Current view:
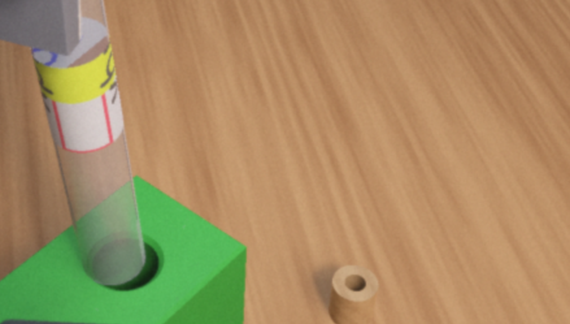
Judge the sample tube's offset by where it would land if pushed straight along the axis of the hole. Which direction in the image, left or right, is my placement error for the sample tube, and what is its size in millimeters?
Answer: Left, 3.4 mm
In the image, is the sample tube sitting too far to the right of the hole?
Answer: No
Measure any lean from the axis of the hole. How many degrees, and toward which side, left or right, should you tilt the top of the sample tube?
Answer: 3.8 degrees, right
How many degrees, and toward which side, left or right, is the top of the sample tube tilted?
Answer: 3.8 degrees, left
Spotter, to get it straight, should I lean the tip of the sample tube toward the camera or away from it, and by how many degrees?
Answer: Toward the camera, 2.0°
